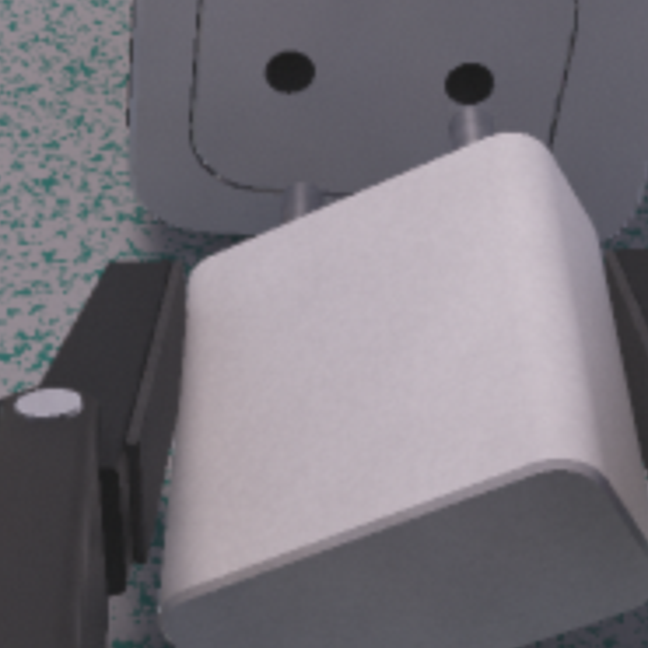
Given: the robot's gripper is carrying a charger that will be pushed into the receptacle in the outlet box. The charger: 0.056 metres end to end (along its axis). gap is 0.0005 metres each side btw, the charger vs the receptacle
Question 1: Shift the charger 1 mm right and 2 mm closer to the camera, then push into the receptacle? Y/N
No. Swing the charger's rear end 2° right, pivoting on its tip. Roll it 35° clockwise, as seen from its rear end. Then make that move, and guide it straight in.
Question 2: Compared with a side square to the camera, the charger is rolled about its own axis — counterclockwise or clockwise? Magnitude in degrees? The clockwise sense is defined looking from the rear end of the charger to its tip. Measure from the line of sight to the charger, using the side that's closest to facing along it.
25° counterclockwise
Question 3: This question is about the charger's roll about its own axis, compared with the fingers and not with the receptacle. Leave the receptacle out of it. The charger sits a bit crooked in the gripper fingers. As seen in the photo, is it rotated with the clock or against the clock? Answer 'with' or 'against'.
against
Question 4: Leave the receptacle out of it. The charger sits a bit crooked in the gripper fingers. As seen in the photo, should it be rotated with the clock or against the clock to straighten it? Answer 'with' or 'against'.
with
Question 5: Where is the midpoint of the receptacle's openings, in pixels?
[380, 78]
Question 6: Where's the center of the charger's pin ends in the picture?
[385, 159]
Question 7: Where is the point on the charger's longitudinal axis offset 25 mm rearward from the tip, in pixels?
[393, 327]
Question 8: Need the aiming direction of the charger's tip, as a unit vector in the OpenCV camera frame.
[0.02, -0.59, 0.80]
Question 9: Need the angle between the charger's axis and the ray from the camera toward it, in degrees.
37
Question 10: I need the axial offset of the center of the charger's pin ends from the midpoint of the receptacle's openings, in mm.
12
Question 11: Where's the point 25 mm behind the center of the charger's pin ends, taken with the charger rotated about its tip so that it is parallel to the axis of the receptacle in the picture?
[405, 321]
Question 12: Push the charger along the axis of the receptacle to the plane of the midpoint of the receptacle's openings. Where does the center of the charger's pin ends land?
[377, 96]
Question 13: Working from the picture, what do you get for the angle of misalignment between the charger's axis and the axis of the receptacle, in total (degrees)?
3
